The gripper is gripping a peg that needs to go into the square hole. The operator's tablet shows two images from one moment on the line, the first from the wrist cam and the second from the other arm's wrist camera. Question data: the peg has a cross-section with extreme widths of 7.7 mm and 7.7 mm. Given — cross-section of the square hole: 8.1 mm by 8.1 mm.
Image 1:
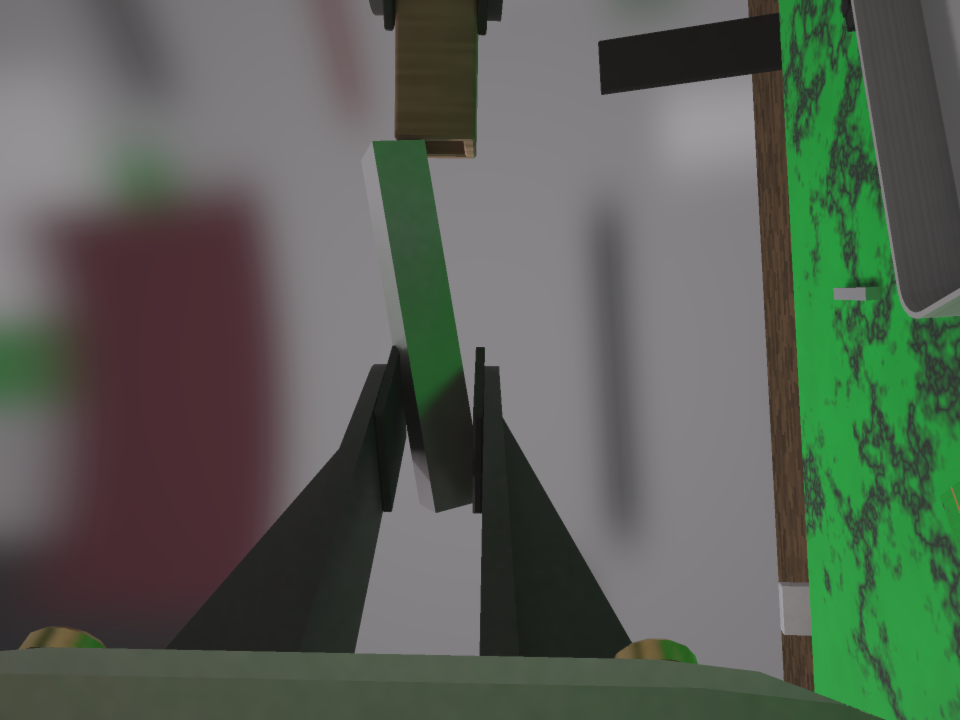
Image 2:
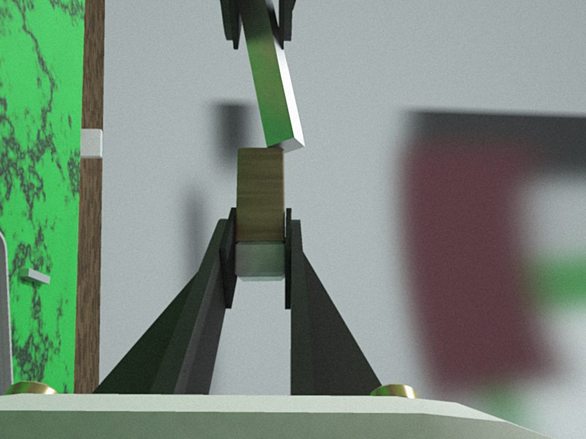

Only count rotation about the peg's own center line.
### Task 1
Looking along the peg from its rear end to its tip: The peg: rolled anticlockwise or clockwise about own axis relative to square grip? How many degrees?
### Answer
clockwise, 23 degrees
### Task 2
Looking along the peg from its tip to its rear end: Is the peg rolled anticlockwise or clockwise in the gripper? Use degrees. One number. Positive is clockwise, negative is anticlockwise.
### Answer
-23
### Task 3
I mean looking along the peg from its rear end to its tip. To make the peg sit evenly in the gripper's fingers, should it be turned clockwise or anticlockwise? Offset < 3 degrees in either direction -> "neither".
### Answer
anticlockwise
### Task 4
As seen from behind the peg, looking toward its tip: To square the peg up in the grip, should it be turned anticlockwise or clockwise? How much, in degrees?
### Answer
anticlockwise, 23 degrees
